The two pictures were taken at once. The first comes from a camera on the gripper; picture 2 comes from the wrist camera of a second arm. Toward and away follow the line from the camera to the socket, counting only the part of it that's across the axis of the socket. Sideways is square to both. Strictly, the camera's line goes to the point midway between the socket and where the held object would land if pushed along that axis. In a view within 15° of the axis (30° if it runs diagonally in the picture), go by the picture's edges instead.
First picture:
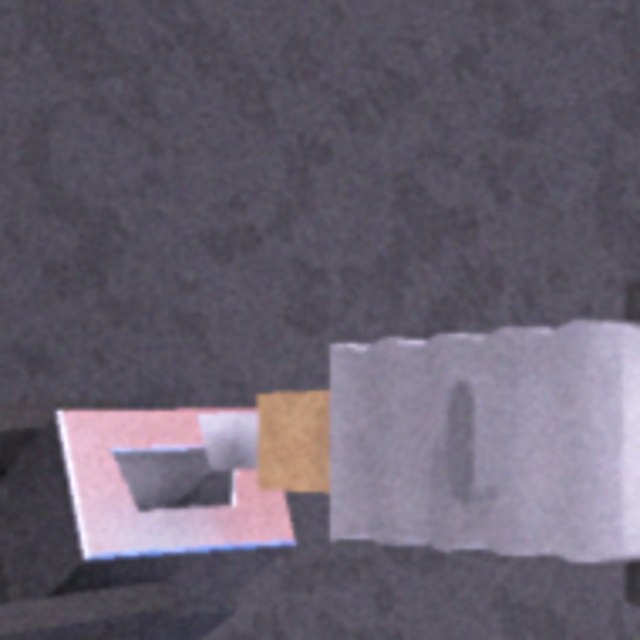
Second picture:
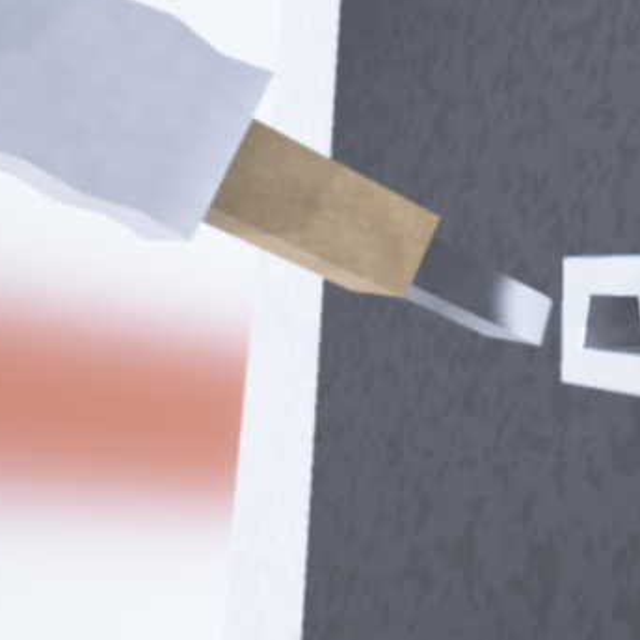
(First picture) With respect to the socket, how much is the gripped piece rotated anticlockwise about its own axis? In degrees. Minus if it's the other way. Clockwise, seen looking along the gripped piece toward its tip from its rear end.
-2
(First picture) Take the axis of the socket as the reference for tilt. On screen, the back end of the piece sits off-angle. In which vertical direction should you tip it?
Up
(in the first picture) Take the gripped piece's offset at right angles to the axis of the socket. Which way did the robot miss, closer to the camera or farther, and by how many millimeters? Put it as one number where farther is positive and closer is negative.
+3 mm
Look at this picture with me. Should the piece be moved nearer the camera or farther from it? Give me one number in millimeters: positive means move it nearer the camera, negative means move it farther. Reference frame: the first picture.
+3 mm
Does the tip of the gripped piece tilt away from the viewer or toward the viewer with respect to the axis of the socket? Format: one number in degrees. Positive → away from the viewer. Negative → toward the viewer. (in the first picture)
16
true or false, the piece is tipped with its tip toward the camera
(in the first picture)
false
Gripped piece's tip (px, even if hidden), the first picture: (252, 441)
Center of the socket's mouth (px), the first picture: (181, 477)
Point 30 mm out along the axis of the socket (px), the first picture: (286, 374)
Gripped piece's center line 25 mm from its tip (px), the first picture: (354, 441)
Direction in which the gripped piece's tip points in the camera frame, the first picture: [-0.61, 0.01, 0.79]
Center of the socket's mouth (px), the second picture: (611, 323)
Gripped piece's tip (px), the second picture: (523, 320)
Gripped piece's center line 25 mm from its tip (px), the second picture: (359, 239)
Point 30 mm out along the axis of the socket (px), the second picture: (406, 324)
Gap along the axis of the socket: 12 mm
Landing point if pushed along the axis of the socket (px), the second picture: (595, 319)
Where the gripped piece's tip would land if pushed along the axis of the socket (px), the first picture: (213, 478)
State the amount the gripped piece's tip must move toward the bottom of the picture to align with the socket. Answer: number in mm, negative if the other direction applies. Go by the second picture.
1
